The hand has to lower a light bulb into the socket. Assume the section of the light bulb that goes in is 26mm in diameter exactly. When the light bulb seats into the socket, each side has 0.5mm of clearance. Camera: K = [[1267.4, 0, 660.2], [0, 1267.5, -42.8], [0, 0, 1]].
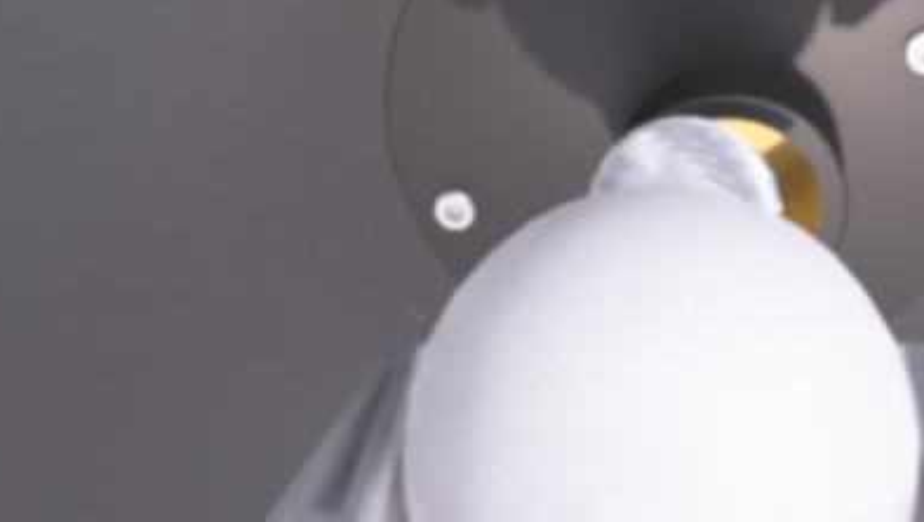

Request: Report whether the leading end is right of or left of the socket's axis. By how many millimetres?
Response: 6.2 mm left
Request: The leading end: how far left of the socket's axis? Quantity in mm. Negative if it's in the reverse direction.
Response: 6.2
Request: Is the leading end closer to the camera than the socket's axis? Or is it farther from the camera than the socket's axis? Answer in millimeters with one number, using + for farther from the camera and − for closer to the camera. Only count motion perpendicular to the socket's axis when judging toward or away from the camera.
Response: -5.0
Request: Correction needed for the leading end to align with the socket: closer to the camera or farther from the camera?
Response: Farther
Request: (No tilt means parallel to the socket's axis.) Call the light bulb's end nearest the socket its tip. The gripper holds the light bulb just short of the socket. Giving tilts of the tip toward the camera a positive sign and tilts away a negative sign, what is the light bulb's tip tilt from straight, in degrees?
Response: -6°
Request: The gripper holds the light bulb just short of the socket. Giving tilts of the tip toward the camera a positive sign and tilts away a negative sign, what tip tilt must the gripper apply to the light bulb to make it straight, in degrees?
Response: +6°
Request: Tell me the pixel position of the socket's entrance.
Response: x=729, y=204
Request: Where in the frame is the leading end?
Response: x=684, y=201
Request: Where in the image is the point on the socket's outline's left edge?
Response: x=636, y=196
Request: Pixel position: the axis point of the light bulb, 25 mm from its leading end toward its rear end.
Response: x=676, y=288
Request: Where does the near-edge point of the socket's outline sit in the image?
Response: x=735, y=120
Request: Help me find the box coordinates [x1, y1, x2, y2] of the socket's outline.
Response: [636, 120, 822, 284]
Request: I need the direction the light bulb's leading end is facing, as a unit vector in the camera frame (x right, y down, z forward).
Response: [0.06, -0.22, 0.97]
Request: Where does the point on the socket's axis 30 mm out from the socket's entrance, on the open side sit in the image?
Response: x=723, y=329
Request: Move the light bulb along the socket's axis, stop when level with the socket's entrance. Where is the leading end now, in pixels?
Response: x=688, y=170
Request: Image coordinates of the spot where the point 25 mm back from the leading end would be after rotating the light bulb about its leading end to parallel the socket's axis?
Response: x=673, y=308
